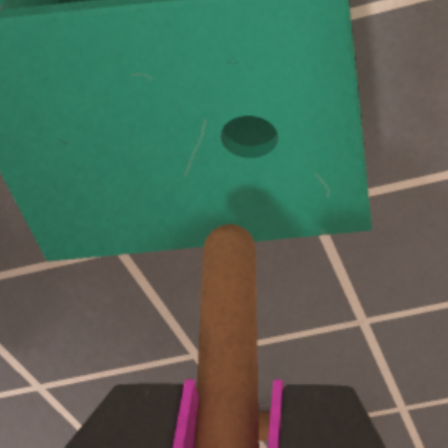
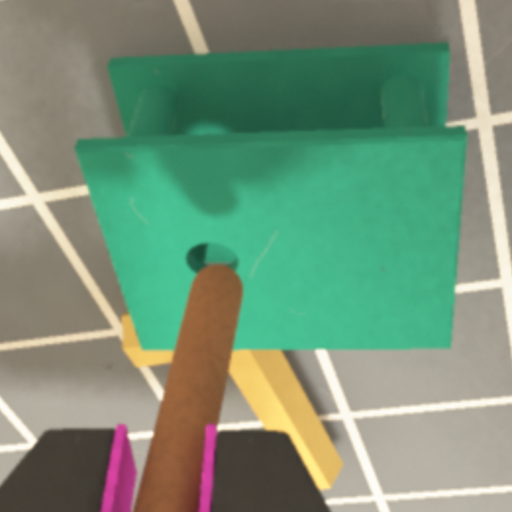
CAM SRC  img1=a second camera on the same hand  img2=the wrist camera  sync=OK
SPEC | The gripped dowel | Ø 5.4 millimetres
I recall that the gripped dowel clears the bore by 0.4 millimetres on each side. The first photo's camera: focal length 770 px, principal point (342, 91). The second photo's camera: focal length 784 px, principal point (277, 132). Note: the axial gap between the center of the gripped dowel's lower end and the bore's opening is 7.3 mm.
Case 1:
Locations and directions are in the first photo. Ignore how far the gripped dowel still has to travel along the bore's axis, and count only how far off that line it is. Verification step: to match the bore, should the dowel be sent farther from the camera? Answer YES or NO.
NO

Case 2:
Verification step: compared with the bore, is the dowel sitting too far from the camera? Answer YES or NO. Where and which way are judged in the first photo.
YES

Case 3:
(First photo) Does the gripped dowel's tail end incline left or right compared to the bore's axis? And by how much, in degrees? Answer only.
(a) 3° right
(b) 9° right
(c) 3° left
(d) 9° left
a

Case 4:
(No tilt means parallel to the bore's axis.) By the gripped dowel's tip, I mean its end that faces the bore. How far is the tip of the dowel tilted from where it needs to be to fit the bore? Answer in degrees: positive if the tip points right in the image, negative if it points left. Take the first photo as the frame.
-3°
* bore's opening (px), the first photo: (249, 137)
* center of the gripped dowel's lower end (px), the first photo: (229, 231)
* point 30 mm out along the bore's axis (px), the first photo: (230, 393)
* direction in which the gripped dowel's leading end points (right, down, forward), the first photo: [-0.10, -0.62, 0.77]
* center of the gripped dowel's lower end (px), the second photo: (221, 271)
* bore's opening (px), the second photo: (212, 260)
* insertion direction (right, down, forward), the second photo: [0.06, -0.63, 0.77]
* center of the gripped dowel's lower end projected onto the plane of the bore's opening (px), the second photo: (229, 221)
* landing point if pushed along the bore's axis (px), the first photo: (234, 181)
